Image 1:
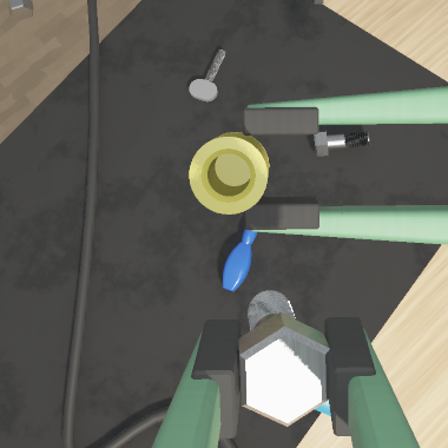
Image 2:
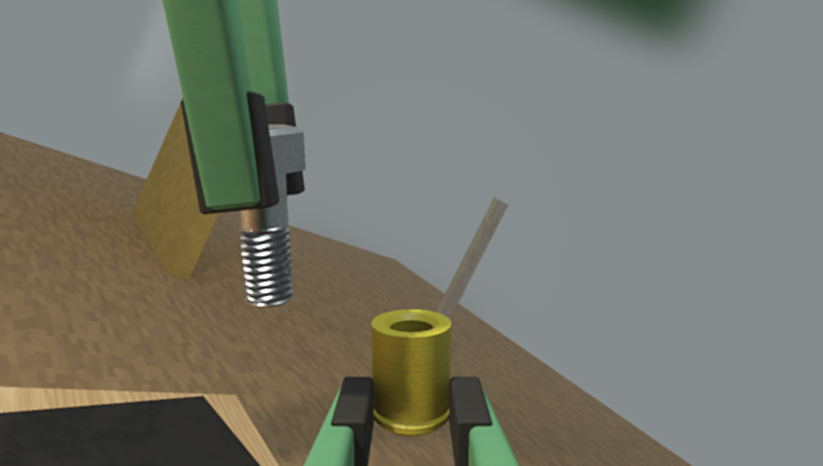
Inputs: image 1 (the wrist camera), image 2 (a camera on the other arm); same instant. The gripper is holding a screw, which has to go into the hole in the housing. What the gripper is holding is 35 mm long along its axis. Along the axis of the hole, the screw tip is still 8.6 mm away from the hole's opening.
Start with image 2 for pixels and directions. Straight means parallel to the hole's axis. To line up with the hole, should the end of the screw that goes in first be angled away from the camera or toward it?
toward
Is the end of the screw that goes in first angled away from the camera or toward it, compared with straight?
away
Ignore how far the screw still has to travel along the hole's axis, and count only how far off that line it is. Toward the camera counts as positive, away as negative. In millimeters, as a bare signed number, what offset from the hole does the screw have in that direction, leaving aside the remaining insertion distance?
5.2
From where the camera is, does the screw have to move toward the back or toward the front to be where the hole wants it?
back
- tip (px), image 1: (269, 310)
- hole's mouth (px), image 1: (228, 175)
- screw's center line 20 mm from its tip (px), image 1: (277, 344)
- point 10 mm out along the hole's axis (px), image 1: (224, 181)
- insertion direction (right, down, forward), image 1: [-0.01, -0.10, 0.99]
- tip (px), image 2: (270, 298)
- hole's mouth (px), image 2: (411, 322)
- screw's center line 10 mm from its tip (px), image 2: (266, 253)
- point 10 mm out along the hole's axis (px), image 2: (411, 280)
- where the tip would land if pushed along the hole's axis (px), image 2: (272, 337)
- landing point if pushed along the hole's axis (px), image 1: (269, 298)
